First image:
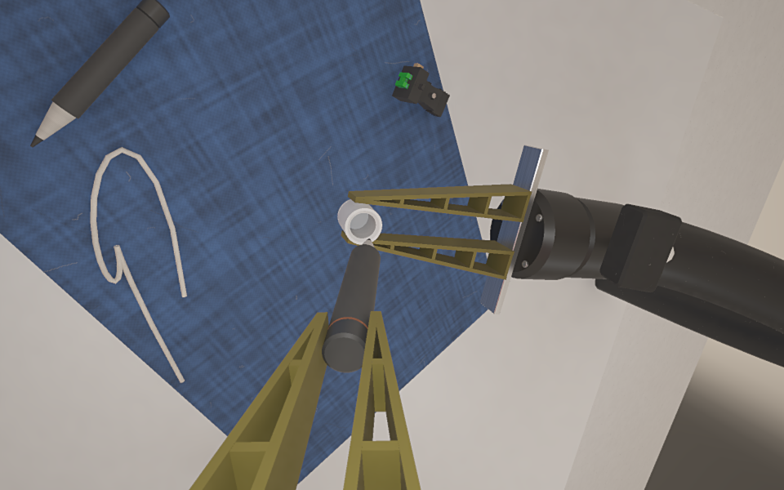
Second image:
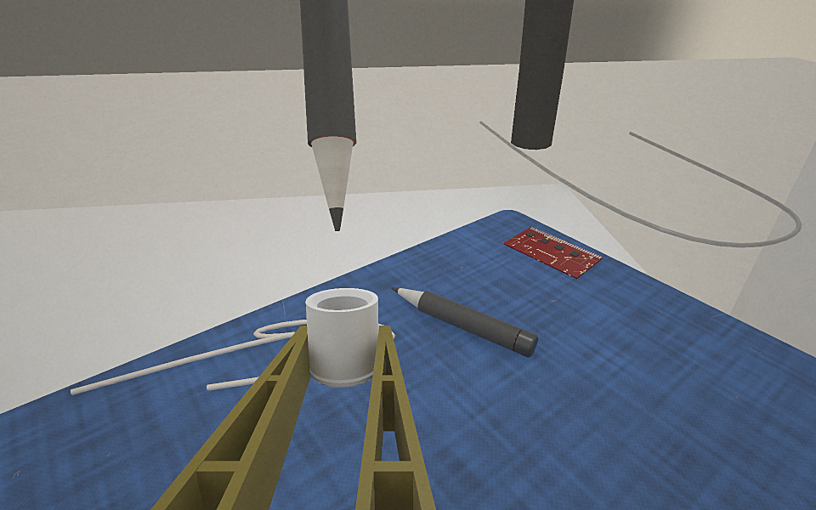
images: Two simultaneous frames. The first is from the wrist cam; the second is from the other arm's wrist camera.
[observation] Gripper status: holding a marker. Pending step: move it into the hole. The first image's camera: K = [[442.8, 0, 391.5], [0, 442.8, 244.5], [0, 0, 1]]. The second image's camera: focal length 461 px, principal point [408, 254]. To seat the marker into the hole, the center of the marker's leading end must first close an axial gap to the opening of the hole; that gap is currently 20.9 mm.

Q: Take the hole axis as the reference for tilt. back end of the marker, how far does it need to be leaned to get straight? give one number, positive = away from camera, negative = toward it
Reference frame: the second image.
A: -18°

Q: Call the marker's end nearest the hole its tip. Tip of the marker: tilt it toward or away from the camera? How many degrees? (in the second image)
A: Away, 18°

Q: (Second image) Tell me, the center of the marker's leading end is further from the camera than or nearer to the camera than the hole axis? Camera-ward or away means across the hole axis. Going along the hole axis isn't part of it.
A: Further

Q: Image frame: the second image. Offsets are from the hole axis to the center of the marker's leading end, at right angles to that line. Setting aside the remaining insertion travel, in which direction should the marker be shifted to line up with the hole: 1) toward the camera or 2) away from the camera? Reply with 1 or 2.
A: 1

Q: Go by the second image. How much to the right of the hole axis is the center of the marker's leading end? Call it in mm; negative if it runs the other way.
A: -0.7

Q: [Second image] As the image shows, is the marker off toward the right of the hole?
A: No

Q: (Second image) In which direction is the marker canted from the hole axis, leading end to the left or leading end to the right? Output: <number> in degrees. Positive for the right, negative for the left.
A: 1

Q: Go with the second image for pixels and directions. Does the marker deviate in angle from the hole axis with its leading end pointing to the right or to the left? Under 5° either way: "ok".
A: ok
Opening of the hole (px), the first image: [363, 226]
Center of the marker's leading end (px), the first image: [369, 239]
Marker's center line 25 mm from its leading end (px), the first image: [365, 257]
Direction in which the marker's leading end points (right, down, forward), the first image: [0.02, -0.35, 0.94]
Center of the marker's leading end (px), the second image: [337, 230]
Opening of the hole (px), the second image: [342, 299]
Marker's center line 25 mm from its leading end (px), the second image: [332, 148]
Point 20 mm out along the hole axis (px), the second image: [339, 235]
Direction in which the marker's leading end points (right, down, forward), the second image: [0.07, 1.00, -0.06]
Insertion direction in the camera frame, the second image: [0.00, 0.97, 0.24]
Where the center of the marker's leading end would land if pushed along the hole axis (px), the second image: [340, 297]
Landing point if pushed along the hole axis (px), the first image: [360, 227]
